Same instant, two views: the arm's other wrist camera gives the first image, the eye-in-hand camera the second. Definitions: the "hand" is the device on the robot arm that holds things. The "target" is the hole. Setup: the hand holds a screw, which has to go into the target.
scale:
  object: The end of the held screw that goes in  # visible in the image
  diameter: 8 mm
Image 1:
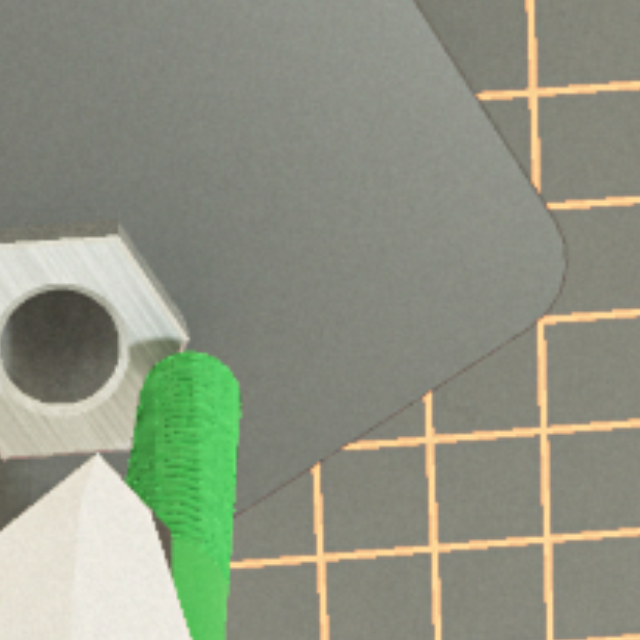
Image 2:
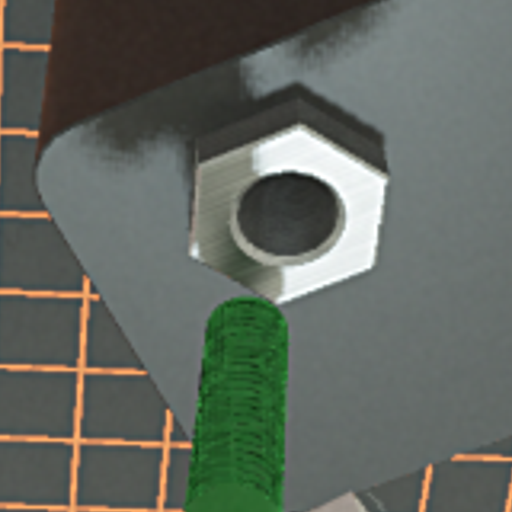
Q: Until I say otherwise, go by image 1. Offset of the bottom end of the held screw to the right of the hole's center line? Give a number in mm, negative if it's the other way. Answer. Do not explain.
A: 9.8

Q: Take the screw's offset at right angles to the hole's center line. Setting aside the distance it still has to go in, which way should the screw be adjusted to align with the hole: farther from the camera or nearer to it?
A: Nearer

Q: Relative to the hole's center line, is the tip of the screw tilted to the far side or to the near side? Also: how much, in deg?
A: near side, 5°

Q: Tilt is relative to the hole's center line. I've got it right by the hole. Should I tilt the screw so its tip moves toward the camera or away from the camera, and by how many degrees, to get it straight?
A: Tip away from the camera, 5°

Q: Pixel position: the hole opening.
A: (60, 350)

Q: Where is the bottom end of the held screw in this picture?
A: (190, 396)

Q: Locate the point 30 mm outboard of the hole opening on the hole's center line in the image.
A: (62, 503)

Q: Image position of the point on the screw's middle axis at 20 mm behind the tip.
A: (175, 524)

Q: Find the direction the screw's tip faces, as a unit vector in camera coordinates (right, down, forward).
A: [0.06, -0.27, 0.96]

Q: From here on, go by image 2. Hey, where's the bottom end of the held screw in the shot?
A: (247, 330)

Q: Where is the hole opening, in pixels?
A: (288, 219)

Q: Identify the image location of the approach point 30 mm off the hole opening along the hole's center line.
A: (308, 440)

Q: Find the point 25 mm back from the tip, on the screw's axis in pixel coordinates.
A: (234, 494)

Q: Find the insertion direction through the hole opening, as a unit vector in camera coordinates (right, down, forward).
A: [-0.05, -0.46, 0.89]

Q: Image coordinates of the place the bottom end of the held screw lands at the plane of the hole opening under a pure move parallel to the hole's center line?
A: (246, 302)

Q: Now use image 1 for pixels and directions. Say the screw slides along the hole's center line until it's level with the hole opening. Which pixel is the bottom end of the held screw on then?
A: (187, 377)
